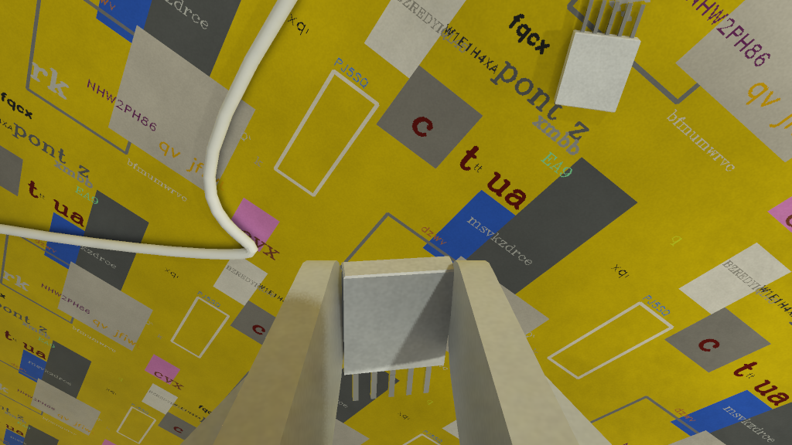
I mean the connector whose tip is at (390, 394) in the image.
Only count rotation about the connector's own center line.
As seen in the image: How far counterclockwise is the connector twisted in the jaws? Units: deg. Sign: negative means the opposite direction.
10.0

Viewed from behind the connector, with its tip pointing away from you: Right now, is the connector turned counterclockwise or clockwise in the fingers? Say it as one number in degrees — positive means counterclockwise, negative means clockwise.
10.0

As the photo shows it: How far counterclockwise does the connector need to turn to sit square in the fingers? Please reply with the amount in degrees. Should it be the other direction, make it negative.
-10.0

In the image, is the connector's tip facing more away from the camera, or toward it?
away
